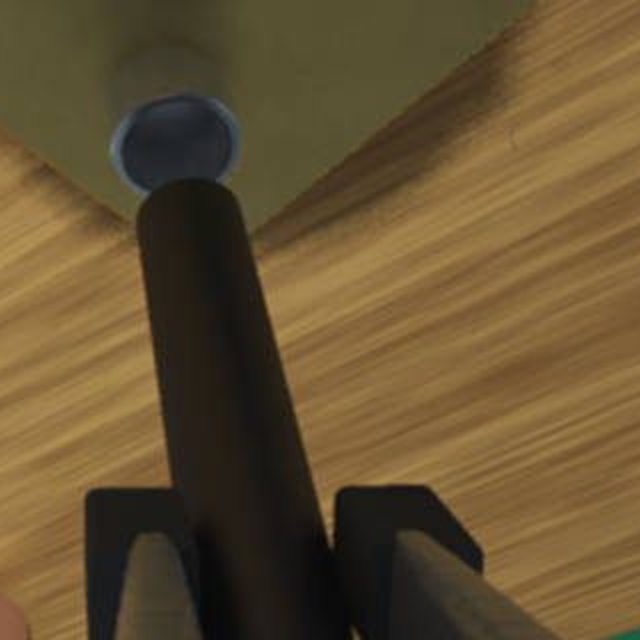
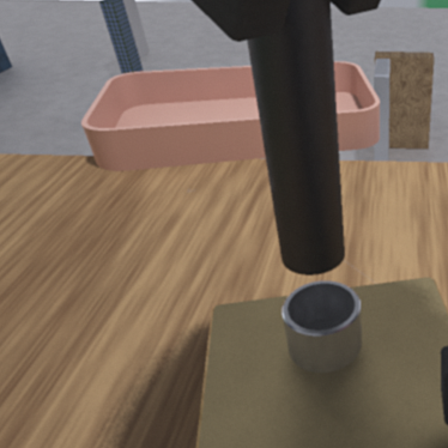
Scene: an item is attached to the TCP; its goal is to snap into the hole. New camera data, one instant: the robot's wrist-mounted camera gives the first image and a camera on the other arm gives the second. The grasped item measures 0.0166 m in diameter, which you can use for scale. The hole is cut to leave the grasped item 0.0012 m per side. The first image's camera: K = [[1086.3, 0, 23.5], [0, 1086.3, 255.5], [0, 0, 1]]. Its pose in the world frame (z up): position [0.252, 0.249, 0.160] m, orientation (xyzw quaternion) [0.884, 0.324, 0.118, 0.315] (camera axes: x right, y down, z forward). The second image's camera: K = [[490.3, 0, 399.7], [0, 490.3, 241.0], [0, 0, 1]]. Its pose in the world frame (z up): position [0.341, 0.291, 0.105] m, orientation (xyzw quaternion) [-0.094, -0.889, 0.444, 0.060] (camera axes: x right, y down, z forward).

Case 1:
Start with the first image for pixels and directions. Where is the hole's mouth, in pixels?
(176, 150)

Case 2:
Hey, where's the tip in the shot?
(188, 220)

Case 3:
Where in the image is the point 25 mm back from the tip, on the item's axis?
(210, 330)

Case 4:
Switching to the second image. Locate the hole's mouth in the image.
(321, 305)

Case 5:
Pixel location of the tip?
(313, 254)

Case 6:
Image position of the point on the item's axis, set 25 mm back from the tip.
(304, 170)

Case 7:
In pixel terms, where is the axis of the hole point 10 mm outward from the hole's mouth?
(318, 279)

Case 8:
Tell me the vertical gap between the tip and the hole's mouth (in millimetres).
17.8 mm

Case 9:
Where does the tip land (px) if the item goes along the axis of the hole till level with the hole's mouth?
(318, 303)

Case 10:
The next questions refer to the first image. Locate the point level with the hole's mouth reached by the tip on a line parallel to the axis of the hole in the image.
(175, 156)

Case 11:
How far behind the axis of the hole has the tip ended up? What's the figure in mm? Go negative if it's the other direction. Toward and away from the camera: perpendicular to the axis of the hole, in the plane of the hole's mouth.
1.1

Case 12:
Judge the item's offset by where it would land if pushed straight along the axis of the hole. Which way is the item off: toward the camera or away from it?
Away from the camera, 1.1 mm.

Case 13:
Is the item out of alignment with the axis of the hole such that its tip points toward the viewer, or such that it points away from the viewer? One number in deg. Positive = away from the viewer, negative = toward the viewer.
0
